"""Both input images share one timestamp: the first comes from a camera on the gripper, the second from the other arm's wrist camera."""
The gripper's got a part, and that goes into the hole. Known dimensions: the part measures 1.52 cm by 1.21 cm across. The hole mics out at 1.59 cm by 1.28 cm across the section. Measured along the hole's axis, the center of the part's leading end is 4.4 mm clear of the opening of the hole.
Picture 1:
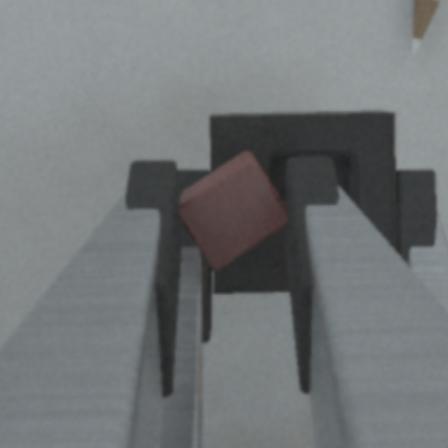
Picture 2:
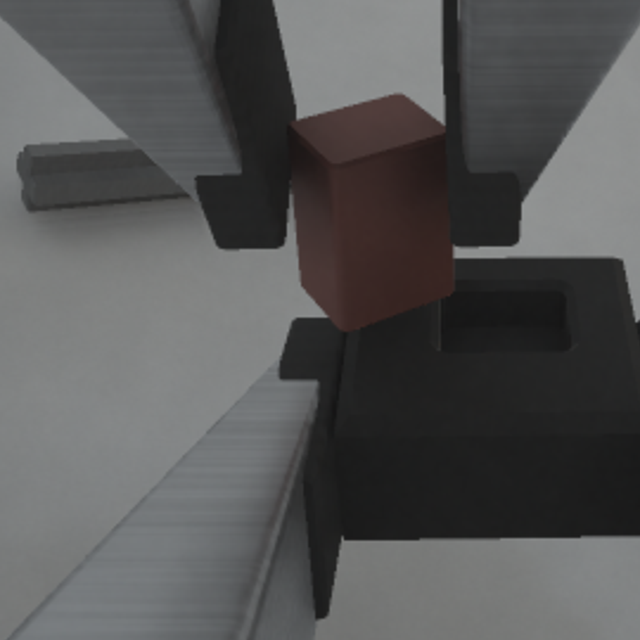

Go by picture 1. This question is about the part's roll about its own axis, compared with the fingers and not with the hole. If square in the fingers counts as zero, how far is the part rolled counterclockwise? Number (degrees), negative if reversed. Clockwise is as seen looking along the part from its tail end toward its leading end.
+32

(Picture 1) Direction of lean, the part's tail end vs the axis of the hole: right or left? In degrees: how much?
Right, 1°

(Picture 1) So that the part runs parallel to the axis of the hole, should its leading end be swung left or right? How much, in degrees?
Right, 1°

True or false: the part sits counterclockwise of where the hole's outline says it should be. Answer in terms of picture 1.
True.

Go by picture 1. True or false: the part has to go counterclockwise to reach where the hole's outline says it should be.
False.

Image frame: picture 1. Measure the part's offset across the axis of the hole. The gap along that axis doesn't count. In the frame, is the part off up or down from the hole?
down

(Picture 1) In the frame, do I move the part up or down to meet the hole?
up

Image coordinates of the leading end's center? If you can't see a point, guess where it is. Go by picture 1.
(231, 198)

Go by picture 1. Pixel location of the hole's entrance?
(312, 189)

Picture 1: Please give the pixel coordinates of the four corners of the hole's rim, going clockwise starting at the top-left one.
(269, 156), (353, 154), (354, 222), (270, 224)

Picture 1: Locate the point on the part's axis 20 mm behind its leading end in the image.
(233, 213)

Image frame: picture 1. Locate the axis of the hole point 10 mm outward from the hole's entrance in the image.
(317, 195)

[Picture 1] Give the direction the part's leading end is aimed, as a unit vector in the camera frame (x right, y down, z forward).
[-0.02, 0.00, 1.00]

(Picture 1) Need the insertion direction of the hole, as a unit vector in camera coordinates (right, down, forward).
[-0.01, 0.00, 1.00]

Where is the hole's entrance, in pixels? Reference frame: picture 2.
(504, 314)

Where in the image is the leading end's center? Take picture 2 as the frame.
(377, 290)

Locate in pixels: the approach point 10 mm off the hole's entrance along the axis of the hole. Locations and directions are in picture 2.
(505, 246)

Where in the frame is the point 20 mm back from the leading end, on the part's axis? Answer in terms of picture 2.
(369, 142)

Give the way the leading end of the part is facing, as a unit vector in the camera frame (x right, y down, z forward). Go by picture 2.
[-0.01, 0.83, 0.56]

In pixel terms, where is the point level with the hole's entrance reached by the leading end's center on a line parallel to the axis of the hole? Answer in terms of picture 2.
(379, 319)

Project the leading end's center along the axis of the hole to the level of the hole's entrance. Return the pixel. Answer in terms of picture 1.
(231, 195)
